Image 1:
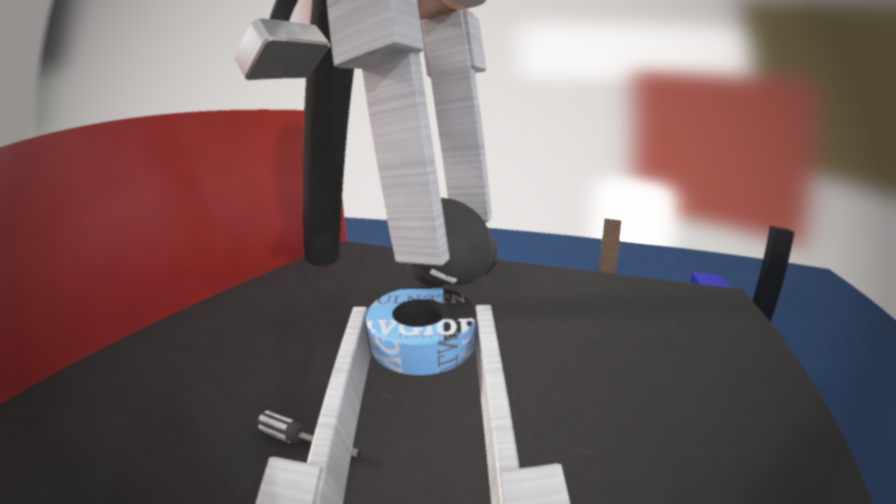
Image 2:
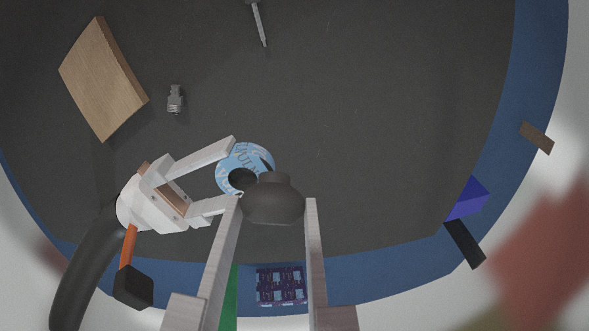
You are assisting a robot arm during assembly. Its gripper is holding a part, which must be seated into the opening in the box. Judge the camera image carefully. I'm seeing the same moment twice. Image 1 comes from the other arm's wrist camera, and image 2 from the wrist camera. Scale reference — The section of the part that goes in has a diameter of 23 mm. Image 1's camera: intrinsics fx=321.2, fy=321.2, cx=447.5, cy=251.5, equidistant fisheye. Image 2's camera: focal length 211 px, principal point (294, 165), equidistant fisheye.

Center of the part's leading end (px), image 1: (427, 269)
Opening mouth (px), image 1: (419, 311)
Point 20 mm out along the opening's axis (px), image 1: (416, 268)
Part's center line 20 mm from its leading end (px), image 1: (446, 241)
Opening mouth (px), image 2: (242, 179)
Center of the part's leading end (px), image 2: (274, 175)
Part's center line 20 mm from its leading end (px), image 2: (272, 203)
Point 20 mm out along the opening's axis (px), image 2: (239, 197)
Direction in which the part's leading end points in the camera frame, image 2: [0.04, -0.95, 0.32]
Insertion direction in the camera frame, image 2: [-0.08, -0.58, 0.81]
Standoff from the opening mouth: 0.82 cm
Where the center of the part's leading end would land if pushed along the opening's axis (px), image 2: (274, 168)
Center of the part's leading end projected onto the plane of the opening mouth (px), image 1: (428, 284)
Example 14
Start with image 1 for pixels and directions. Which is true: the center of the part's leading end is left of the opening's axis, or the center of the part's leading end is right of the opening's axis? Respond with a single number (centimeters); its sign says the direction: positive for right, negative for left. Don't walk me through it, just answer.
0.47
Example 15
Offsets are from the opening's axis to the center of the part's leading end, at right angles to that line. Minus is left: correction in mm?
-4.7 mm
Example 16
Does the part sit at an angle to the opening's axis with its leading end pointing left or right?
Left
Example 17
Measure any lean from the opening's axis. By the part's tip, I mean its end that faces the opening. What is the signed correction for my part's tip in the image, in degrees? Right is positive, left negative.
27°
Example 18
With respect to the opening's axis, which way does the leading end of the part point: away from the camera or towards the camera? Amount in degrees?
25 deg away
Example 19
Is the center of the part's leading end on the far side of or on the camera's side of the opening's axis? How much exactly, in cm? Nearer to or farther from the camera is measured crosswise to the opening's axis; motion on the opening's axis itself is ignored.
2.66 cm to the far side
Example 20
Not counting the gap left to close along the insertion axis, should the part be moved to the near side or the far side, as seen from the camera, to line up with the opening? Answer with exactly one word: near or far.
near
